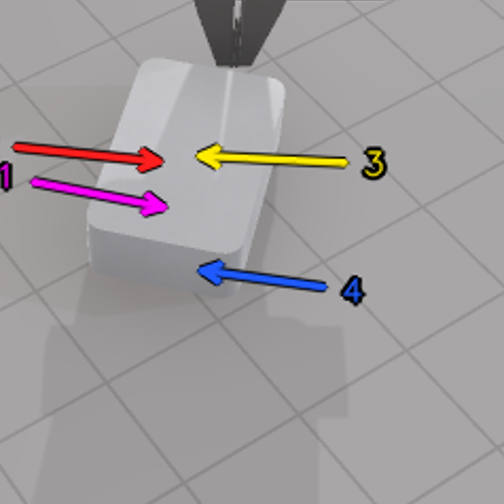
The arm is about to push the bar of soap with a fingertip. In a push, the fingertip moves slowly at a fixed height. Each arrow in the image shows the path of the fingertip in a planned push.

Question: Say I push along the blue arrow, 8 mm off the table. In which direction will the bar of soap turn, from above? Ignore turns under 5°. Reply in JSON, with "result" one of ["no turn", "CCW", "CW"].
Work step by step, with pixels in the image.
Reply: The push goes from (323, 287) to (202, 270).
In the image, it goes mostly left.
The center of mass is at (188, 174). Projected to the push's height, it's at (188, 183).
The push's line passes below the center of mass.
Pushing left, below the center of mass, turns it clockwise.
Answer: {"result": "CW"}
